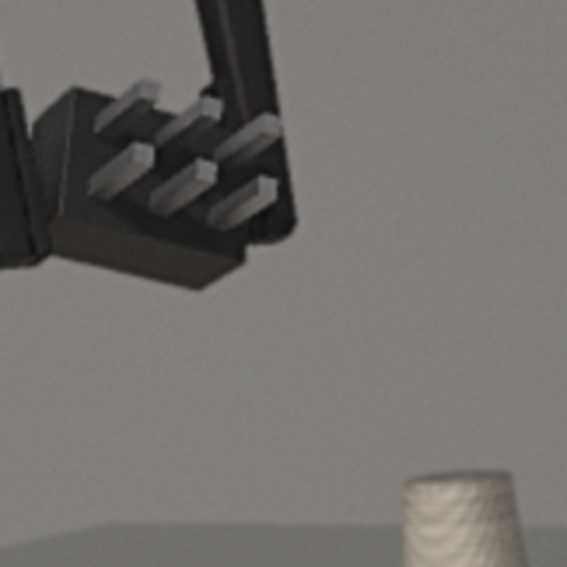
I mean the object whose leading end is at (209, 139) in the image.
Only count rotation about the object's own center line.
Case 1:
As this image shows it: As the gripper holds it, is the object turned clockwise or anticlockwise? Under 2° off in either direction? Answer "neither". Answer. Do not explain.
clockwise

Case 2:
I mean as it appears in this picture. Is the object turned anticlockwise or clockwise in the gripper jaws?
clockwise

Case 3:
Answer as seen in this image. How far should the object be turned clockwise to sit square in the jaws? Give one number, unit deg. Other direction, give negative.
-19

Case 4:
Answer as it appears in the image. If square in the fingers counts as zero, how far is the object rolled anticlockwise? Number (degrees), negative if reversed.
-19
